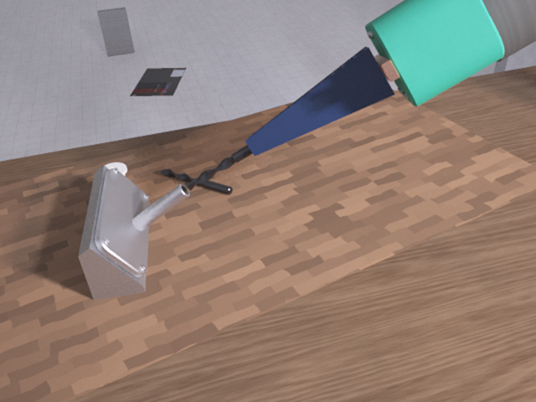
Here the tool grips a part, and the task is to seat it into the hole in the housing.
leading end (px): (187, 186)
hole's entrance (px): (184, 190)
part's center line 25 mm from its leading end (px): (214, 170)
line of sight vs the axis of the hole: 69 degrees
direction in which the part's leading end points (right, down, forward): [-0.84, 0.48, 0.27]
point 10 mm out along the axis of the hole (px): (195, 182)
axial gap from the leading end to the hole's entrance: 4 mm
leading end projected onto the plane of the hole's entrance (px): (183, 189)
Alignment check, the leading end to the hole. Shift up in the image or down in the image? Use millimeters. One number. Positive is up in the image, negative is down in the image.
-1
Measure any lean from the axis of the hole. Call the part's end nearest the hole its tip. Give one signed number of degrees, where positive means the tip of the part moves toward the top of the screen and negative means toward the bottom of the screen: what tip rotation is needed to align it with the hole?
-5
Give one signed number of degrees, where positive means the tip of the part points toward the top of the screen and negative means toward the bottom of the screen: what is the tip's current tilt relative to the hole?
5
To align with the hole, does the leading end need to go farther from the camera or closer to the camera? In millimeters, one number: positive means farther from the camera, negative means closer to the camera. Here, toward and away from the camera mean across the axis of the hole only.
1
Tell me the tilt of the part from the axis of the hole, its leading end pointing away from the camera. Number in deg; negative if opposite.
2
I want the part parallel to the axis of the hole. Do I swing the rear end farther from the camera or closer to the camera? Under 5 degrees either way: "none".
none
